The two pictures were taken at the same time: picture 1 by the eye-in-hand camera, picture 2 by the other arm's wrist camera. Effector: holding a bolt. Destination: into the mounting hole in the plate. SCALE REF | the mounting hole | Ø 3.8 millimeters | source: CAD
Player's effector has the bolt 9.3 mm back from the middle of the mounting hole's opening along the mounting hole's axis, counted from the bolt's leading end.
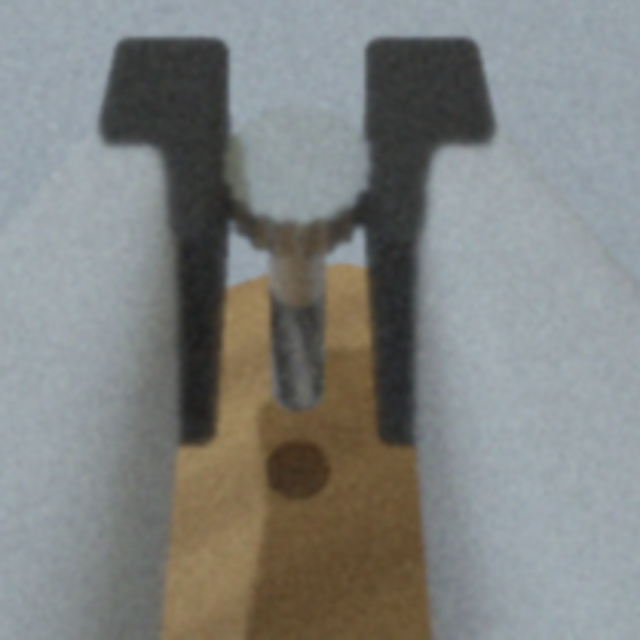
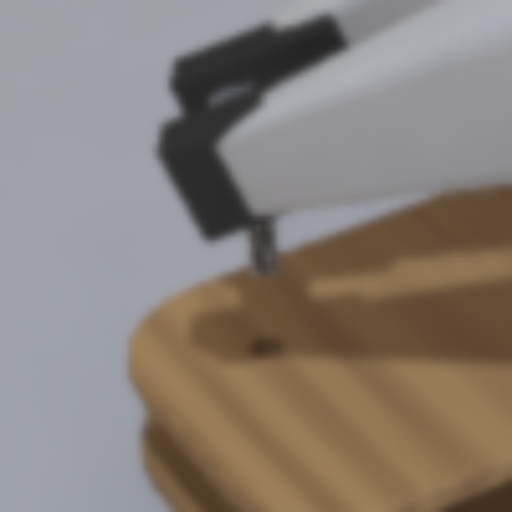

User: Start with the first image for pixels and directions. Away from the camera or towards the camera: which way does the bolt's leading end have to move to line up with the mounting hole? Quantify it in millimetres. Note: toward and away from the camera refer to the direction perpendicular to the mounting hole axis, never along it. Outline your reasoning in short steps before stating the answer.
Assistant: The first image: leading end at [297, 389], mounting hole at [298, 469]
The second image: leading end at [265, 269], mounting hole at [266, 347]
Let g be the gap along the axis, d the offset away from the first image's camera, and s the offset to the right in the first image
s ≈ 0.0 mm
In the first image it looks 4.0 mm out along the axis: 0.51 g + 0.86 d = 4.0
In the second image it looks 7.6 mm out along the axis: 0.83 g + 0.07 d + 0.56 s = 7.6
Solving: g = 9.2 mm, d = -0.8 mm
So: away, 0.8 mm
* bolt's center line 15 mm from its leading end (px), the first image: [297, 211]
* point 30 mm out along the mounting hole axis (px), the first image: [298, 119]
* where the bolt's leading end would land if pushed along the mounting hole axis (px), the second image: [275, 347]
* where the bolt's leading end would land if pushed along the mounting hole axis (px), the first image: [297, 483]
